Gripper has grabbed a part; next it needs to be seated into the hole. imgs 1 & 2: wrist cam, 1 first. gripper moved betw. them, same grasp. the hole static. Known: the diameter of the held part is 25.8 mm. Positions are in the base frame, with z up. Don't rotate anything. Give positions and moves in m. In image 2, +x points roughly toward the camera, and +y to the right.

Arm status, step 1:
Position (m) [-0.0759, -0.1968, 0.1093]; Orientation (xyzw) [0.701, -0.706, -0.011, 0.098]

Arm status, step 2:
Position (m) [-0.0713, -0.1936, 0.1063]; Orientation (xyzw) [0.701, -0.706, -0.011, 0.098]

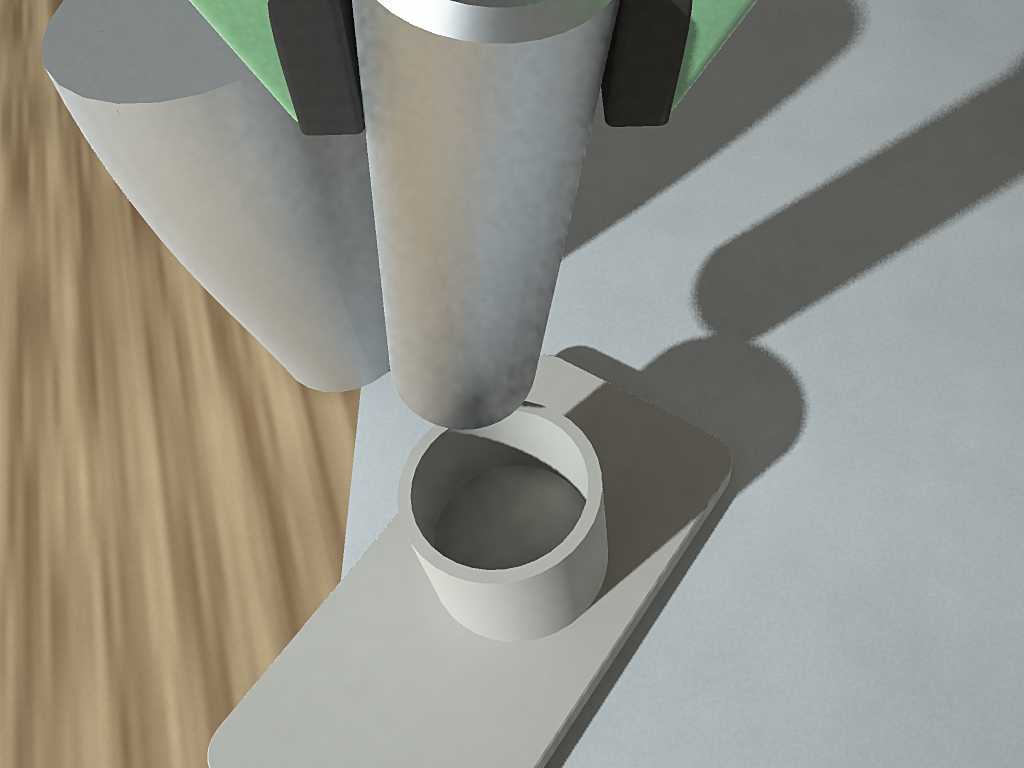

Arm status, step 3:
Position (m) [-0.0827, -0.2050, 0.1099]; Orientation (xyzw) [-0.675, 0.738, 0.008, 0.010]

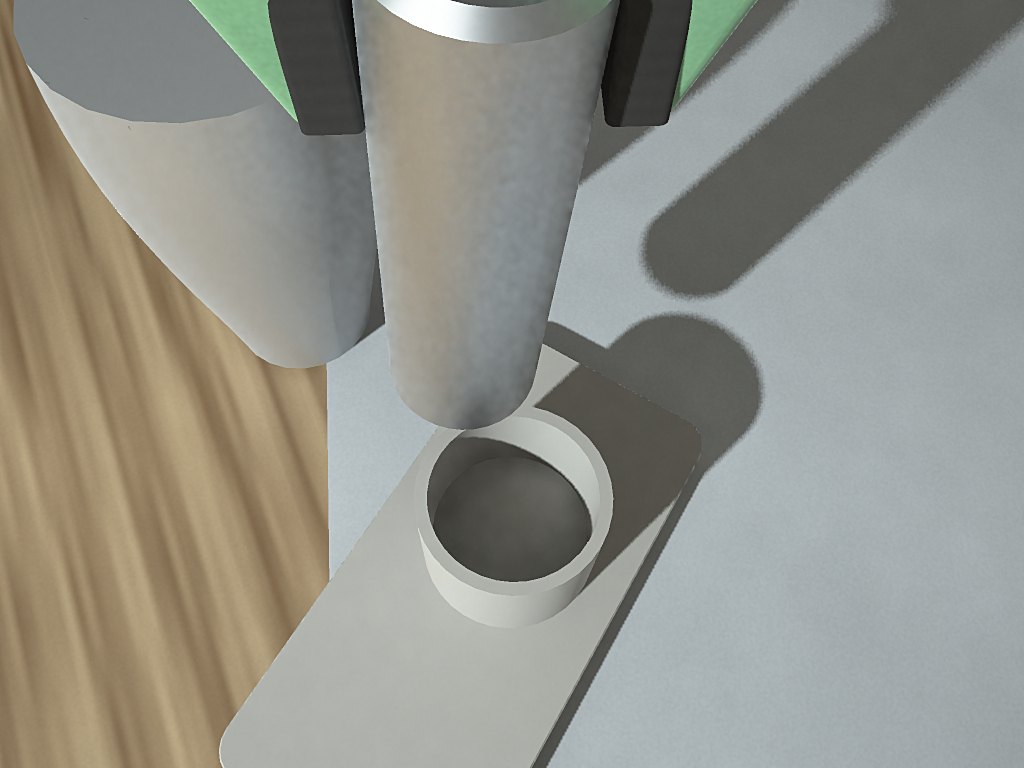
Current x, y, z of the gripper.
[-0.0827, -0.2050, 0.1099]
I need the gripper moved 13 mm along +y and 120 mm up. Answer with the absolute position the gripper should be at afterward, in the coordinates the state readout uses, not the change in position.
[-0.0827, -0.1920, 0.2299]
